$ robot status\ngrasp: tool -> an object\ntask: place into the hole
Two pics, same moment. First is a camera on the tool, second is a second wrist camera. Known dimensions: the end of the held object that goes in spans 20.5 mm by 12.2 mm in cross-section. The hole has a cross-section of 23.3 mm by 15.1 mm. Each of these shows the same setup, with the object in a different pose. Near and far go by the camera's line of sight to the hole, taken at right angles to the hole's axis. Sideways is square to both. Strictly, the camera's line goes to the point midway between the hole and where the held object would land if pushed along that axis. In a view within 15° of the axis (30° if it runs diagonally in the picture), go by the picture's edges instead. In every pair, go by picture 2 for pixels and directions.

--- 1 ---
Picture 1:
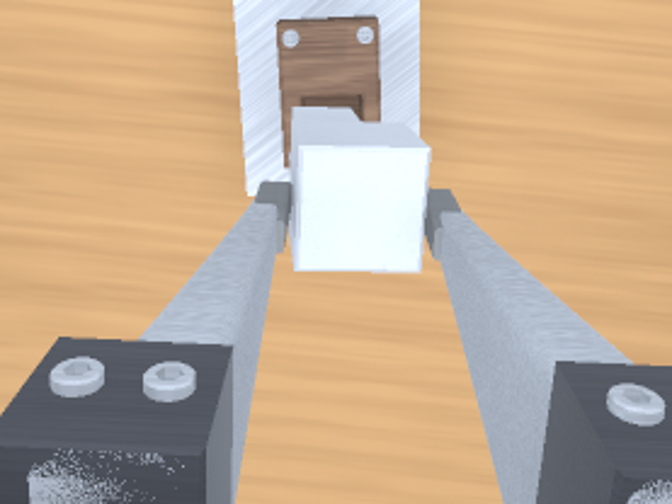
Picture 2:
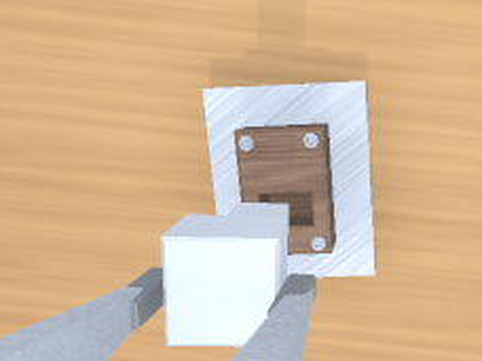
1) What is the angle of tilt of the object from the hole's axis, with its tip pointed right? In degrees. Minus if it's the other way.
-5
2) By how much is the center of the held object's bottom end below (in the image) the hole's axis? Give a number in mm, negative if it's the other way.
-3
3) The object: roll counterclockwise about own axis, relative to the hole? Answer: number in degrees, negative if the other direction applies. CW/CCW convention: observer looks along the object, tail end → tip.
-5
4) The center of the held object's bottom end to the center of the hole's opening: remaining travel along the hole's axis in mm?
Hard to tell at this size: about 19 to 50 mm. A closer look would help.

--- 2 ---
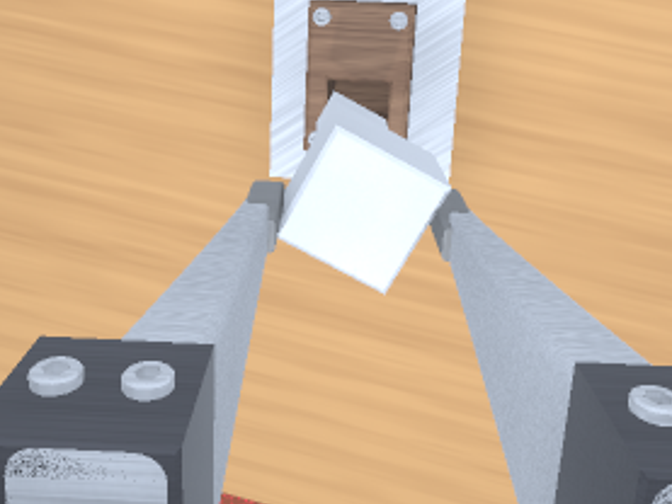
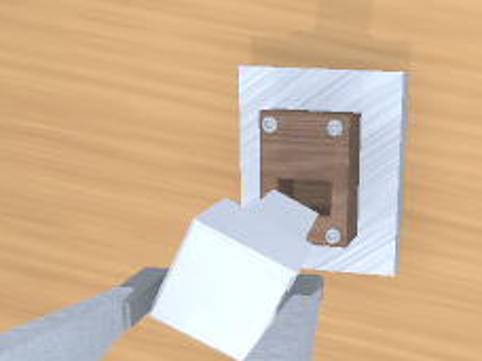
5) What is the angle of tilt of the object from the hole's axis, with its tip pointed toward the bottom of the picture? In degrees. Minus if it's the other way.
-5
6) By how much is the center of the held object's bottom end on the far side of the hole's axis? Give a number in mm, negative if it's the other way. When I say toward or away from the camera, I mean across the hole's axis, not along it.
+2
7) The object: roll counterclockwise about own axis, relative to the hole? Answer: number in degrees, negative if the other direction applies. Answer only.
-27
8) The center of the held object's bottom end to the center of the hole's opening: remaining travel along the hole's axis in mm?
Hard to tell at this size: about 11 to 40 mm. A closer look would help.

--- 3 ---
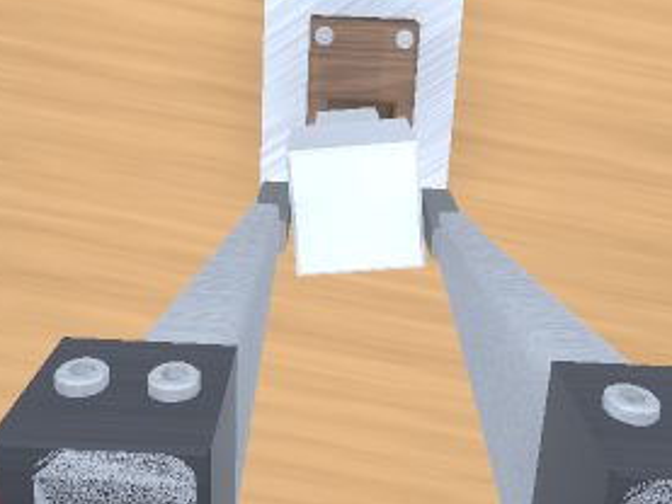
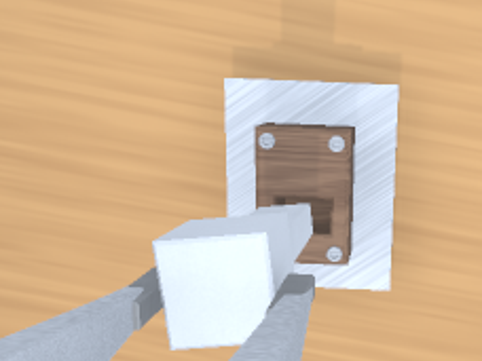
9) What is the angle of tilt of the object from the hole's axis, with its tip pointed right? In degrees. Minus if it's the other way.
0
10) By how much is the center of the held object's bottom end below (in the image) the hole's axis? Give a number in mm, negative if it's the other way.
0
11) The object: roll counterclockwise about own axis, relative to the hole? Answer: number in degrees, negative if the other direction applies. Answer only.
+7
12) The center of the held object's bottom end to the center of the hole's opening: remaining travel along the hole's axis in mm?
Hard to tell at this size: about 0 to 29 mm. A closer look would help.

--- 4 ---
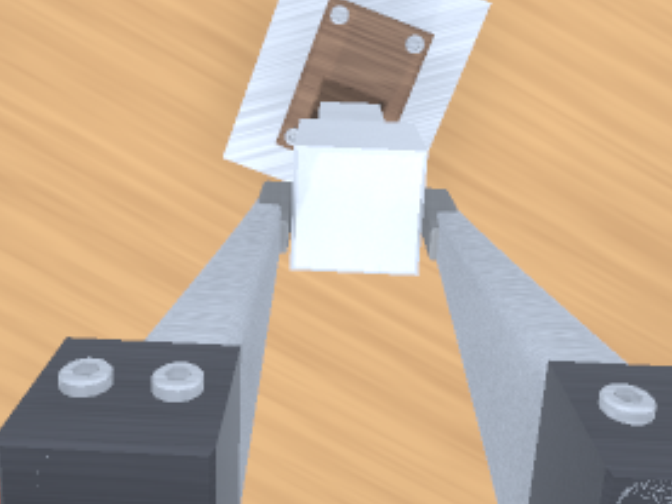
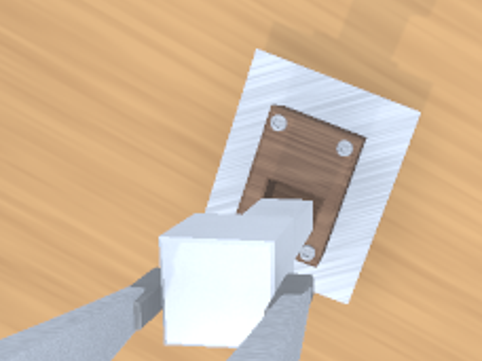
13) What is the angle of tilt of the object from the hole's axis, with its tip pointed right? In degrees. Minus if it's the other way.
-1
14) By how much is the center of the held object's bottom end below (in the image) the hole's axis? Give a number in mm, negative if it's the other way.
+2
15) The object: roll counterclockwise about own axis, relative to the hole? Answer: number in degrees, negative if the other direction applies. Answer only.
+18
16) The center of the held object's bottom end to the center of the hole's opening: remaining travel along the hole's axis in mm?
Hard to tell at this size: about 0 to 26 mm. A closer look would help.

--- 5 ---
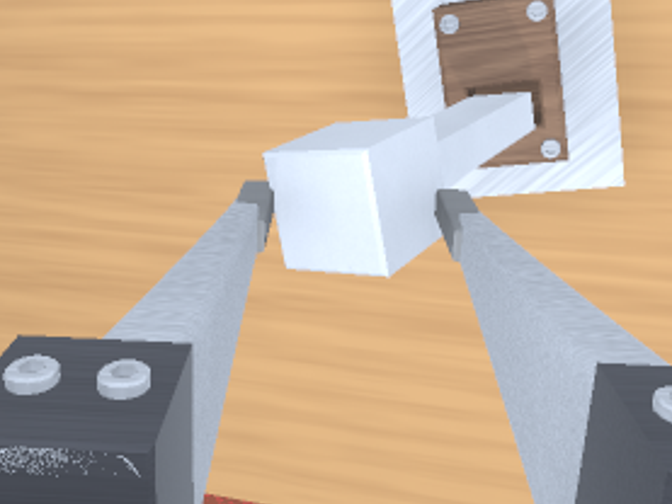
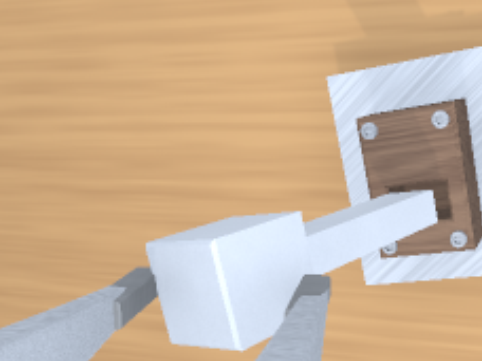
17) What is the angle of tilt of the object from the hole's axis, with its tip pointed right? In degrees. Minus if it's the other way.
+19
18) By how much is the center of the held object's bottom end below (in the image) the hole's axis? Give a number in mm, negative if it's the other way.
-1
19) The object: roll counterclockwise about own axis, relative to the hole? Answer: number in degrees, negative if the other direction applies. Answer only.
+1
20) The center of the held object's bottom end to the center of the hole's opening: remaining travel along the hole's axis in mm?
Hard to tell at this size: about 1 to 27 mm. A closer look would help.
